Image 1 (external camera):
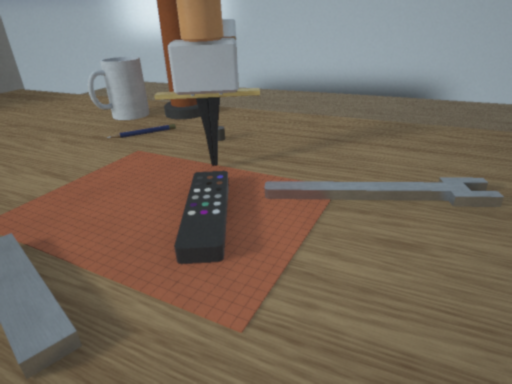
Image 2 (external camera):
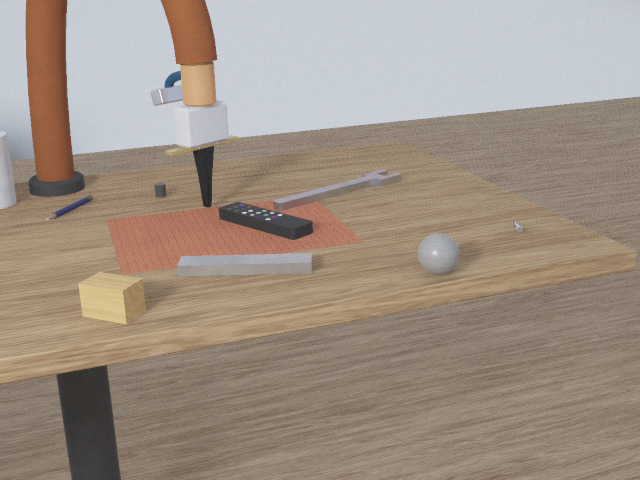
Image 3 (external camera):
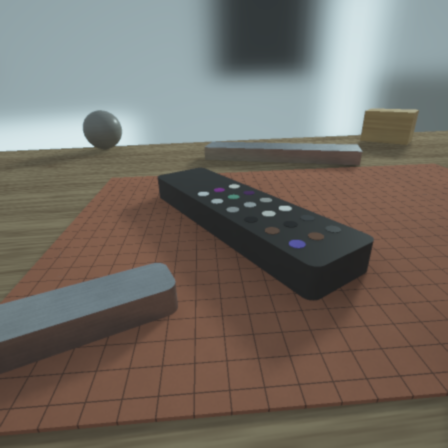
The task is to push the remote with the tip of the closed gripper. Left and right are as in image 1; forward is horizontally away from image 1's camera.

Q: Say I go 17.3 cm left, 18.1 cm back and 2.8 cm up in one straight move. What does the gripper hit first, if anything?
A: Nothing
